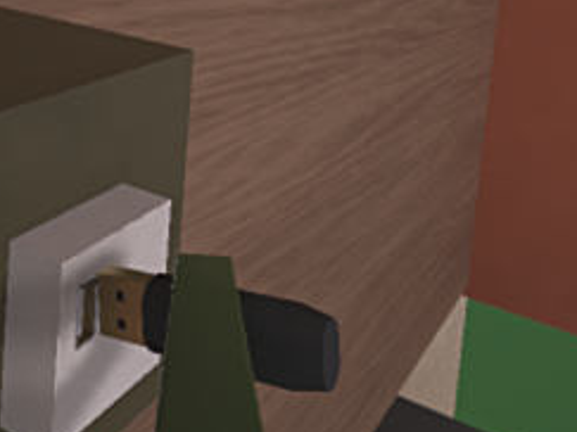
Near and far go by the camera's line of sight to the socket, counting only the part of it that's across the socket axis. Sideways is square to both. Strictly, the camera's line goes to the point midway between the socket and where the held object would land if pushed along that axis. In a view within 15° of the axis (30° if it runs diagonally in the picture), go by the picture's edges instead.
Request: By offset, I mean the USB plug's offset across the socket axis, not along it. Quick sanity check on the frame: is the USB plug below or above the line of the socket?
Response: Above
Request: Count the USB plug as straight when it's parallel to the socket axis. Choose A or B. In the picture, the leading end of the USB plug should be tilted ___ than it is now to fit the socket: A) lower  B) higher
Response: B
